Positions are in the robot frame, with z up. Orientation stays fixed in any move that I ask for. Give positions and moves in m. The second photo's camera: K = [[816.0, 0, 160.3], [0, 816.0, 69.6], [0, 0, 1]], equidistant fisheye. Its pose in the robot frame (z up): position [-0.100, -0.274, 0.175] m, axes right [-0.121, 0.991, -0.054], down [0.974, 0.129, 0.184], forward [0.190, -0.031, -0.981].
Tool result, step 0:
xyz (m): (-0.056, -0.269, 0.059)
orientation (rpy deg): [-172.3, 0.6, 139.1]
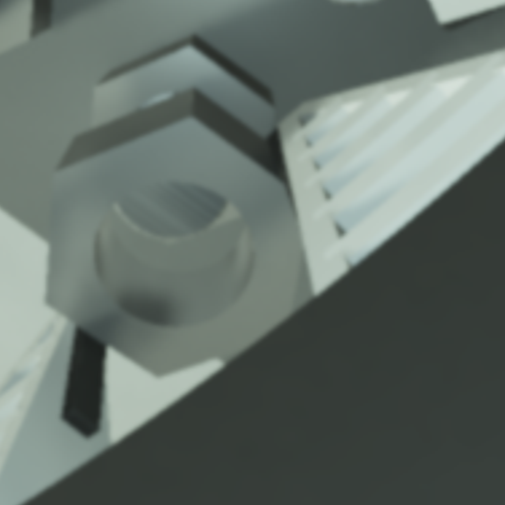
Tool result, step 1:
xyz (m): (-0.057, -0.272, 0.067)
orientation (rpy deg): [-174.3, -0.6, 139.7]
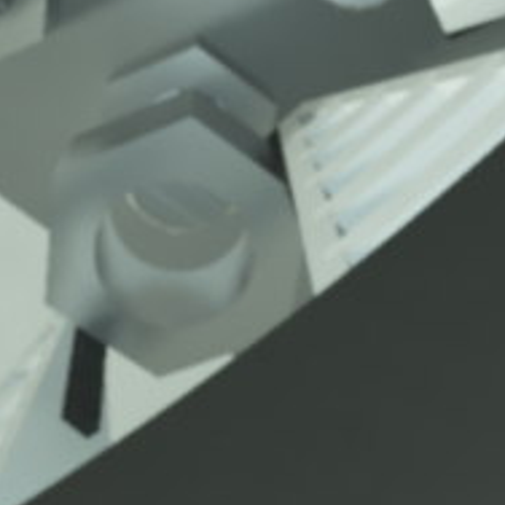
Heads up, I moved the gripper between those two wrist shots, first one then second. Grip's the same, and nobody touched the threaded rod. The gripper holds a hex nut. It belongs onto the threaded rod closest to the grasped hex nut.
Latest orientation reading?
[-174.3, -0.6, 139.7]

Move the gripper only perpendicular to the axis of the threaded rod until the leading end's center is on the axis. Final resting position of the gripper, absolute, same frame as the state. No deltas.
(-0.057, -0.272, 0.067)

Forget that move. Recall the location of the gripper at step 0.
(-0.056, -0.269, 0.059)
